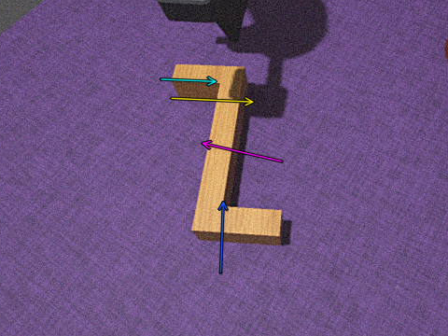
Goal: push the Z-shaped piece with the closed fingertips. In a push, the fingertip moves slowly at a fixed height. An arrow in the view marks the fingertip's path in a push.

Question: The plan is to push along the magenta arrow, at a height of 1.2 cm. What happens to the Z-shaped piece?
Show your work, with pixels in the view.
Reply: The push goes from (282, 161) to (202, 143).
In the view, it goes mostly left.
The center of mass is at (223, 147).
The push's line passes through the center of mass.
Pushing left, through the center of mass, slides it with almost no turn.
Answer: It slides along with almost no turn.
